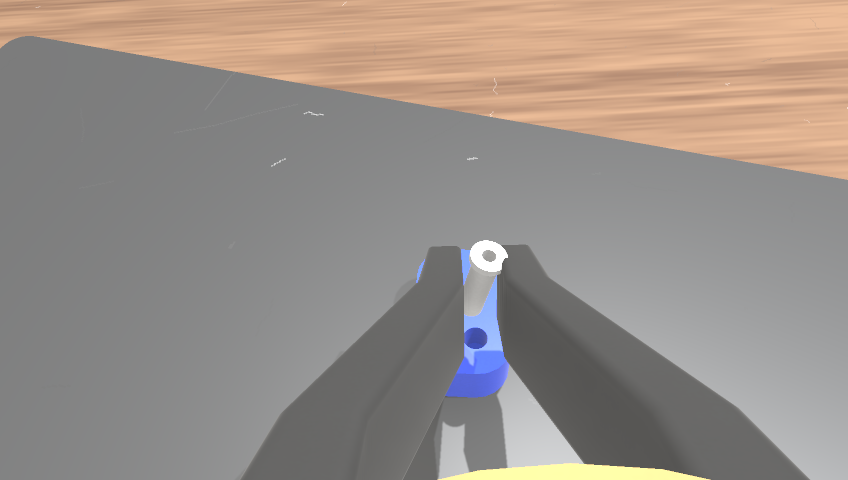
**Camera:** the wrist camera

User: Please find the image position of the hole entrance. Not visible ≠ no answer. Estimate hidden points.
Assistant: (475, 338)
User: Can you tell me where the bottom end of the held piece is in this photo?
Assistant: (469, 305)
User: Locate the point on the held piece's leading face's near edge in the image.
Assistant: (469, 316)
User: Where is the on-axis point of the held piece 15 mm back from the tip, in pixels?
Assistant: (481, 274)
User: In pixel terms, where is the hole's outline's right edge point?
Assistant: (487, 338)
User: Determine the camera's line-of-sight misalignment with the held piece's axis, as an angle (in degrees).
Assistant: 34
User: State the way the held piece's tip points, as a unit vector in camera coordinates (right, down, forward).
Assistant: [-0.15, 0.61, 0.78]
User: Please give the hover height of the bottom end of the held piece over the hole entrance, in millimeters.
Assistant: 26.1
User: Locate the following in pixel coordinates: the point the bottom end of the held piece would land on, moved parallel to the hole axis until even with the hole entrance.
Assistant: (468, 349)
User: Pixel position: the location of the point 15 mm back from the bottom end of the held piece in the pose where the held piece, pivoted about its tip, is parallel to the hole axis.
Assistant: (470, 275)
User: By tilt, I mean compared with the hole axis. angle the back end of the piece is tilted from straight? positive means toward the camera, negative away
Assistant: -2°
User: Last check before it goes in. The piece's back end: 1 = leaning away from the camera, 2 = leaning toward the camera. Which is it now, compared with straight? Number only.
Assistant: 1
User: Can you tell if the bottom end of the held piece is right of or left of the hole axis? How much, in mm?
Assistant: 2.0 mm left
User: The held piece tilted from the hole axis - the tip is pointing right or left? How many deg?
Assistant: 11 degrees left
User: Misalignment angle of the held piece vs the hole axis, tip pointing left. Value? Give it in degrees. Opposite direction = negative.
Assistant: 11
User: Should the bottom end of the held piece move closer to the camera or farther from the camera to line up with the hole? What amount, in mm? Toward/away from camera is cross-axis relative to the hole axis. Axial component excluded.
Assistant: 4.0 mm farther
